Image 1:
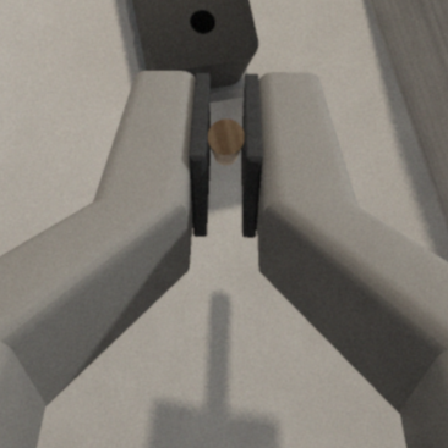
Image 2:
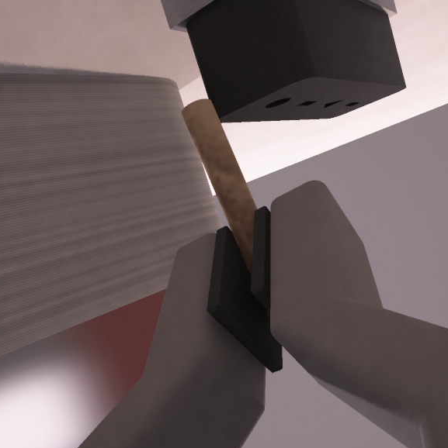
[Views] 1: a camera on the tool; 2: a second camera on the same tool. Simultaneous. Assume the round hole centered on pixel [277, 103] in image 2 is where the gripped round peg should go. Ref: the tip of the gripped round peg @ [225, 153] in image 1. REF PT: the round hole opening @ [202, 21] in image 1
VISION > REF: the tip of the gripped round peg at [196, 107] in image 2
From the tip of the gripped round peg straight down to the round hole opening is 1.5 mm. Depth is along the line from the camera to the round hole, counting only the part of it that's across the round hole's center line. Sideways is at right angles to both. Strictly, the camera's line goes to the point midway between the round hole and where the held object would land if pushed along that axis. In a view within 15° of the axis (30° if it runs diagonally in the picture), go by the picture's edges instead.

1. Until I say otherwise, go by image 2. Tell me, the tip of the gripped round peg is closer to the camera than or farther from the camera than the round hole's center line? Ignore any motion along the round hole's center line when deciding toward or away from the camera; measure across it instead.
Closer
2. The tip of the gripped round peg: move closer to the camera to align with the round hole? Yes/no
No
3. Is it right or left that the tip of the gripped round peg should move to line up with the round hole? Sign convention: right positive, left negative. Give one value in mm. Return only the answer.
14.4
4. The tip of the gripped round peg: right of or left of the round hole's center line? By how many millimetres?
Left, 14.4 mm
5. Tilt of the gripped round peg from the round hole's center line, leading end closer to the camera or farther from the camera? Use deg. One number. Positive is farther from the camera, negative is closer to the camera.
9
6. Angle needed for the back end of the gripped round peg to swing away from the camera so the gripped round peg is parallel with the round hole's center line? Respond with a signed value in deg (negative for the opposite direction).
9
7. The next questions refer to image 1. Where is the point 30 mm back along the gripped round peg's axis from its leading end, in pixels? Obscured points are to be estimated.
[226, 140]
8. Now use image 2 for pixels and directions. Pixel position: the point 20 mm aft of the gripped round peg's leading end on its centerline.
[245, 221]
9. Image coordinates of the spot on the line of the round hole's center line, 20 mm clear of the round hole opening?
[305, 196]
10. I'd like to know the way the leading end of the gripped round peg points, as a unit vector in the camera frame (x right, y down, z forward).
[-0.39, -0.92, 0.01]
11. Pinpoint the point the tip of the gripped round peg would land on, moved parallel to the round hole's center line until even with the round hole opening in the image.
[193, 98]
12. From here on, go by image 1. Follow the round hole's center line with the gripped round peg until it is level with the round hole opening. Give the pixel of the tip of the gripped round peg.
[224, 154]
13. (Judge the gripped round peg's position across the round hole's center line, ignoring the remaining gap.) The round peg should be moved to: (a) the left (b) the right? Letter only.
a
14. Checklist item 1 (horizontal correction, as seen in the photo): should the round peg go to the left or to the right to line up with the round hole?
Left
